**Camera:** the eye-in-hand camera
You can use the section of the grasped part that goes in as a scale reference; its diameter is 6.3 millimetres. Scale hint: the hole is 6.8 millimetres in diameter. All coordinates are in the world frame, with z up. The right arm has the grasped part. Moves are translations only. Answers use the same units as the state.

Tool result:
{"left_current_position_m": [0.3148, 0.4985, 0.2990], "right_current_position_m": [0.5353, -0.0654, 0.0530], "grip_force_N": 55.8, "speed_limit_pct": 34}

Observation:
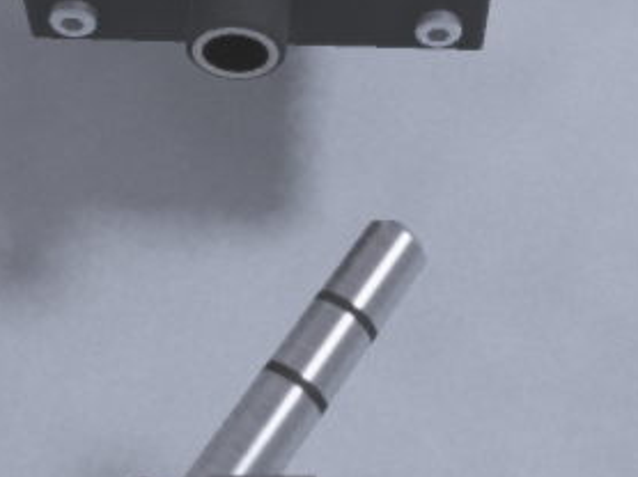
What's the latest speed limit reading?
34%

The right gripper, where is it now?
[0.5353, -0.0654, 0.0530]
